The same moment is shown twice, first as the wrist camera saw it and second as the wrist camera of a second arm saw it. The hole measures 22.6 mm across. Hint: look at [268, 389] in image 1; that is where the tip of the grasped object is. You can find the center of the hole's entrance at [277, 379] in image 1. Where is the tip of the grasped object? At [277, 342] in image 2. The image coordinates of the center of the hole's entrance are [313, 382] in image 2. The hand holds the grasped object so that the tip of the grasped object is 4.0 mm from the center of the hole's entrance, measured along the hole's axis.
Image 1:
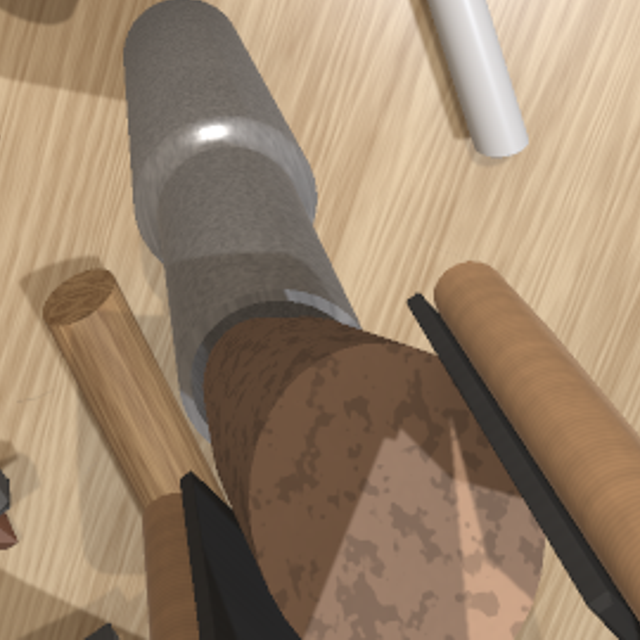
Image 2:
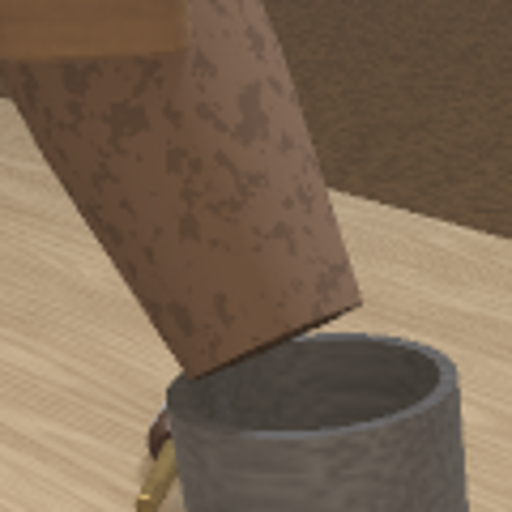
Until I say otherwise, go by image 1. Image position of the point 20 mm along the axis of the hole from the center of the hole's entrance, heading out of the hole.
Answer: [315, 511]
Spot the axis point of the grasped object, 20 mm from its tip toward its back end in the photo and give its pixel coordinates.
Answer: [314, 432]
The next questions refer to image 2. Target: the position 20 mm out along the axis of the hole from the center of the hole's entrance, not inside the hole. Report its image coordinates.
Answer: [283, 147]
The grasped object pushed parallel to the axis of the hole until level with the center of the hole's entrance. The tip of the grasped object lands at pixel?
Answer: [283, 386]
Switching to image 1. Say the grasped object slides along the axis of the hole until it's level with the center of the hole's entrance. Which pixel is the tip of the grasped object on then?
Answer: [262, 367]
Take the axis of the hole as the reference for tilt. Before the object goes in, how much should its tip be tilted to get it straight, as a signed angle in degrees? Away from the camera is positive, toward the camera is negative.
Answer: -26°
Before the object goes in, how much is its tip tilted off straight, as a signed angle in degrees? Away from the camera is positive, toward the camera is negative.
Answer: +26°
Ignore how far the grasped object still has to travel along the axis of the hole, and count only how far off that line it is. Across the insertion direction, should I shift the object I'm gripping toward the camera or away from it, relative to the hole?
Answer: I should shift it away from the camera.
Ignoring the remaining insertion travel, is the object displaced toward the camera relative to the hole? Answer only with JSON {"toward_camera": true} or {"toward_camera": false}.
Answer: {"toward_camera": true}
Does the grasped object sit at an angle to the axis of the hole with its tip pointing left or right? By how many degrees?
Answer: 10° left
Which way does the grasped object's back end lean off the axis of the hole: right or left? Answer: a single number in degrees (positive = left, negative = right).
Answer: -10
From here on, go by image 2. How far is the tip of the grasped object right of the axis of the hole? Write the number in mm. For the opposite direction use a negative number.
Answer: -2.6
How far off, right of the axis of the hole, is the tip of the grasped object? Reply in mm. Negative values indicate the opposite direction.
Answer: -2.6
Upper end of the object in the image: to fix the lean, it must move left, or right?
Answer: right
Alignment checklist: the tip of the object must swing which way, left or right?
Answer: left
